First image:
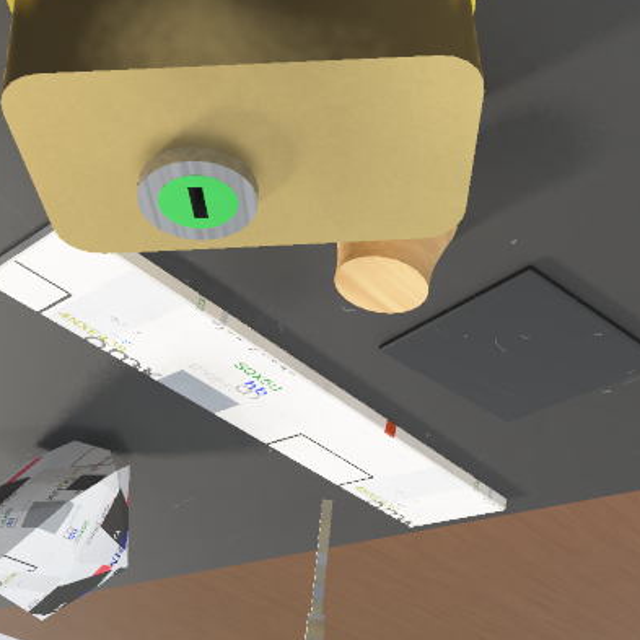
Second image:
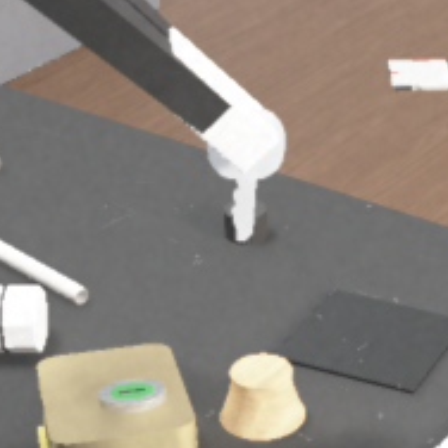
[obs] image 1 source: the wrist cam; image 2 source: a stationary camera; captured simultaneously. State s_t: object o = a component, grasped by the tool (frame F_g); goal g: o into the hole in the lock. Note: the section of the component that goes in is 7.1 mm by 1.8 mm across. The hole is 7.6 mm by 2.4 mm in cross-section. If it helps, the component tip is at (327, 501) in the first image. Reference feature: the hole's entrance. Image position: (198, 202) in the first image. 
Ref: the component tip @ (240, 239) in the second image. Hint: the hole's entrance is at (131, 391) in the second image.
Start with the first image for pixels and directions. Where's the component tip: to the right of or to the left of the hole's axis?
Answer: Right

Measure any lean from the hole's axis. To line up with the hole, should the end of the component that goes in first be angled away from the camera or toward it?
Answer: away

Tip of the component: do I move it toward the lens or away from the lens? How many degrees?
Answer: Away from the lens, 6.5°

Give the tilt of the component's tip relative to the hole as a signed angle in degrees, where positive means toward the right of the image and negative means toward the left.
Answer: +7.8°

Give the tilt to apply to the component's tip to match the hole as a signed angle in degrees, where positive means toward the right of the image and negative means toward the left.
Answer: -7.8°

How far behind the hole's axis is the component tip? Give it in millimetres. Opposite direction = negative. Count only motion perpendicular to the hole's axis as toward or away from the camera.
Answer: +36.8

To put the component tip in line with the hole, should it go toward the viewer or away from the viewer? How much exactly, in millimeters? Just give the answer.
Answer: Toward, 36.8 mm
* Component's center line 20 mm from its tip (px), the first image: (316, 610)
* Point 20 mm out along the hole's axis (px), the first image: (196, 305)
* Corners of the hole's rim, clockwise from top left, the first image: (187, 187), (202, 186), (208, 217), (194, 218)
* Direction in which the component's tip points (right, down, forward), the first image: [0.09, -0.94, 0.33]
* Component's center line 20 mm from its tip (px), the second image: (243, 181)
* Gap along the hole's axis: 38.0 mm
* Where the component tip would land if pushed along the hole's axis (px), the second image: (249, 352)
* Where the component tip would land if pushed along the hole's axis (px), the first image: (318, 325)
